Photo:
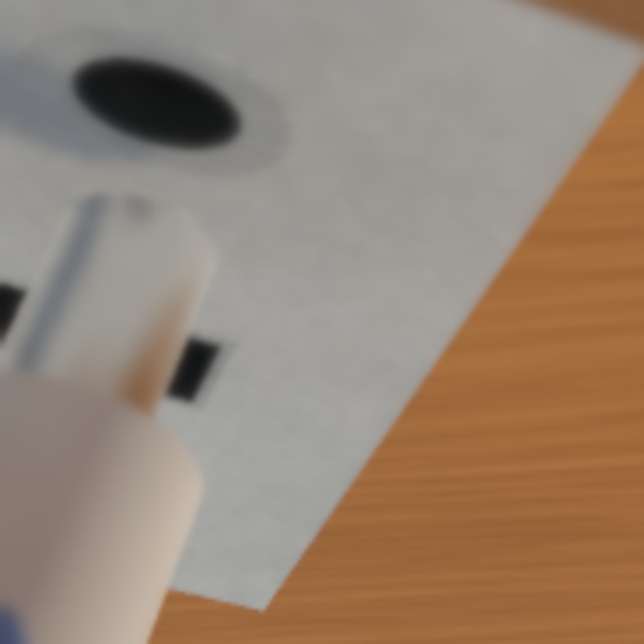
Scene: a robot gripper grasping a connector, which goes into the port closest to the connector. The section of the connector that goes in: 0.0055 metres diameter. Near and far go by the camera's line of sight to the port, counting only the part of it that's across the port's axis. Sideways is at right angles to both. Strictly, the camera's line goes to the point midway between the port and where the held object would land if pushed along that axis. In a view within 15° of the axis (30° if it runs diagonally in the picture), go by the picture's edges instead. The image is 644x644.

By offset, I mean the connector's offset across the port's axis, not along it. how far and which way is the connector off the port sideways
1.1 mm right
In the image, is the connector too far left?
No
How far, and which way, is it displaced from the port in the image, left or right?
1.1 mm right
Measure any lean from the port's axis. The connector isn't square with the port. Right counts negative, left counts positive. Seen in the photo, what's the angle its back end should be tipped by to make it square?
-3°
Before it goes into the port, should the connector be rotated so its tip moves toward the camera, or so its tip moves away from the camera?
It should be rotated so its tip moves toward the camera.
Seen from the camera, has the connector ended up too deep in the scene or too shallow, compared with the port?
Too deep
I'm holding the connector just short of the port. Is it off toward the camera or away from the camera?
It's off away from the camera.
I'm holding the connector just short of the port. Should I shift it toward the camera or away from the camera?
I should shift it toward the camera.
